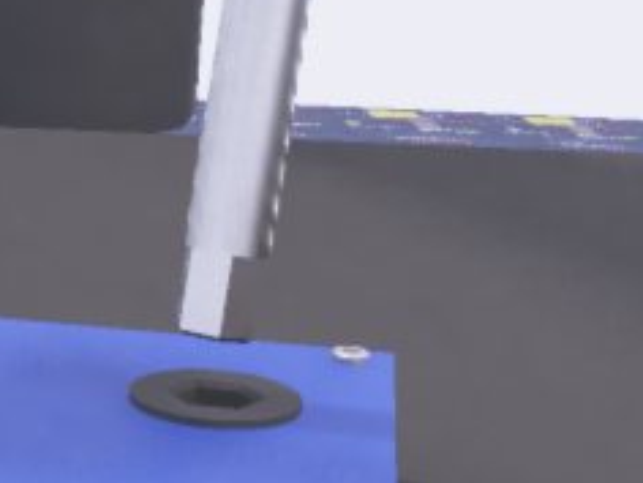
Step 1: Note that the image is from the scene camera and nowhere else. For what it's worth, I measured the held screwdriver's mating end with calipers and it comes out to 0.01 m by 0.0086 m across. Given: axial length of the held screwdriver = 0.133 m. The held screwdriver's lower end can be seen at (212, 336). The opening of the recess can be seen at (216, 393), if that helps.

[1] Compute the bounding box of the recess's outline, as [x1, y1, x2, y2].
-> [174, 381, 257, 406]
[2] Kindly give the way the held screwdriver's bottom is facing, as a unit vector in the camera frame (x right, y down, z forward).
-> [-0.17, 0.96, 0.21]
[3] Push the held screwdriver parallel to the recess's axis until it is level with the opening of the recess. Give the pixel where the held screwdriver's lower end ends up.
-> (208, 392)
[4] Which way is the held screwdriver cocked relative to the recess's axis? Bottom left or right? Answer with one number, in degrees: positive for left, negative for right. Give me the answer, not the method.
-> 5
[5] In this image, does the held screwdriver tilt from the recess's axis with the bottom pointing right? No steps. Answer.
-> No
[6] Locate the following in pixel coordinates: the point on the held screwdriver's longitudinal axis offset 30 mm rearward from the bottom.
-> (255, 76)
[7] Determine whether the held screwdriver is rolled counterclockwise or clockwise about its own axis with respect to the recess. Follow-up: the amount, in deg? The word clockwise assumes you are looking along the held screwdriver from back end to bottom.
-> Clockwise, 20°
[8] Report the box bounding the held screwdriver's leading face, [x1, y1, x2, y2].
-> [179, 329, 245, 343]
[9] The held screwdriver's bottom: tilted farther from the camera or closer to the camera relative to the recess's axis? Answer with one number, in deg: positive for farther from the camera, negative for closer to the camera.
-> -9
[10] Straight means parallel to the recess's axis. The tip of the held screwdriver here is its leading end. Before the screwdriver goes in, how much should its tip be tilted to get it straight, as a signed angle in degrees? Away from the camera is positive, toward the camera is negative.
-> +9°
